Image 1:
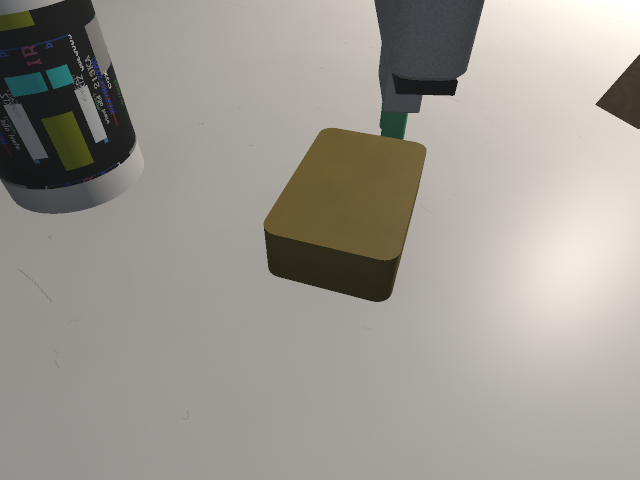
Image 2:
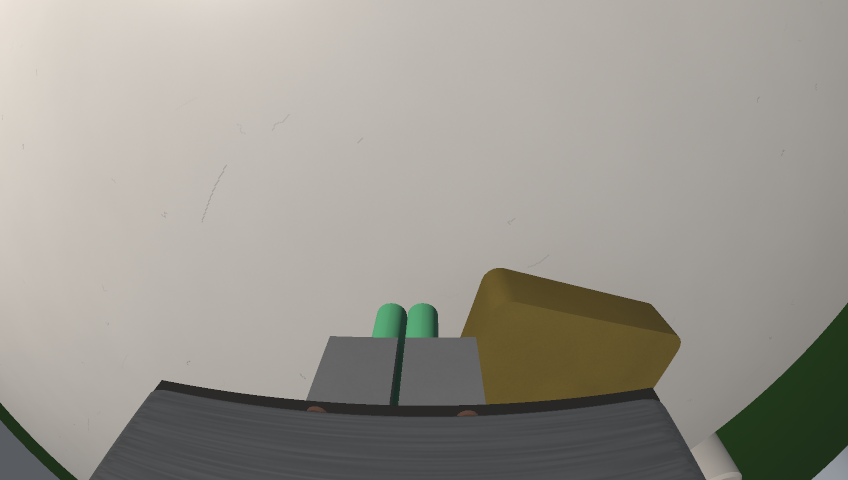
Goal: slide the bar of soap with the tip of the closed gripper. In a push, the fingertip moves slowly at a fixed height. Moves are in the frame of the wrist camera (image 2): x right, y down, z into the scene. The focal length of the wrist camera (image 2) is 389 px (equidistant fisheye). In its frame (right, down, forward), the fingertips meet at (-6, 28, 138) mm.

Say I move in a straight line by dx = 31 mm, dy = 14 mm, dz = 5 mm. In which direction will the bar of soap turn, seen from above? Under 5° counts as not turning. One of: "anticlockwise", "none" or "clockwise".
none

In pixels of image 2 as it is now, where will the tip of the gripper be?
(489, 350)
